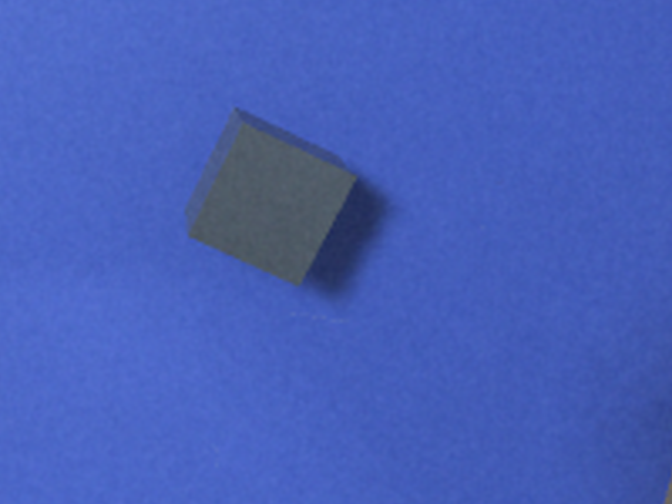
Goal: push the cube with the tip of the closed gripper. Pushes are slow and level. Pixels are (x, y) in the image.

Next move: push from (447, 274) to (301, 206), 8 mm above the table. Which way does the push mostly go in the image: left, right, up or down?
left

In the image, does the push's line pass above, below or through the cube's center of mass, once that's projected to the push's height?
Through it

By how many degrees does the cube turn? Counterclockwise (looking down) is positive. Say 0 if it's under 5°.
0
